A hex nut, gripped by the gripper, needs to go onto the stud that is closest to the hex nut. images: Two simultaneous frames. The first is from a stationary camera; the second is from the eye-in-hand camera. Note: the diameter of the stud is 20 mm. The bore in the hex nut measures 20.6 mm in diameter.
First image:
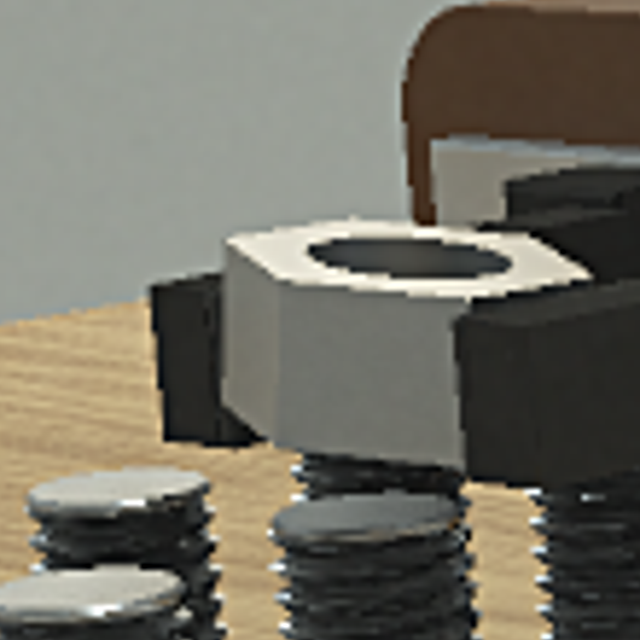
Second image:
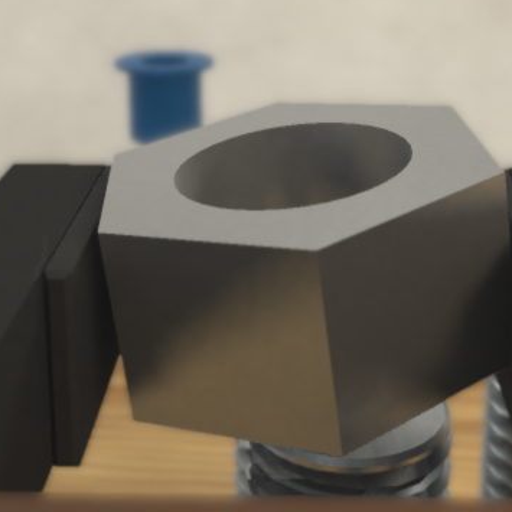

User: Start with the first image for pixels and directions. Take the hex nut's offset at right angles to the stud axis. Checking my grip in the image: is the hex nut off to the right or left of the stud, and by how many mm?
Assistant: Right, 4.7 mm
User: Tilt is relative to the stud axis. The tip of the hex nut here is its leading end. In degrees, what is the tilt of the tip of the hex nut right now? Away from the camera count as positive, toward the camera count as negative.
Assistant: +3.7°
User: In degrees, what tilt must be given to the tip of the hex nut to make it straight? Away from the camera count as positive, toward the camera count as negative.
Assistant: -3.7°
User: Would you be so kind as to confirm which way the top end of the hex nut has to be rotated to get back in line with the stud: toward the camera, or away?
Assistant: Away
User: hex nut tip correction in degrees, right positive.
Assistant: 6.9
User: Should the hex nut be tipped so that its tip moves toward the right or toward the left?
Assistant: Its tip should move toward the right.
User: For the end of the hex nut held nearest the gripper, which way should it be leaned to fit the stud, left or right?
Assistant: left
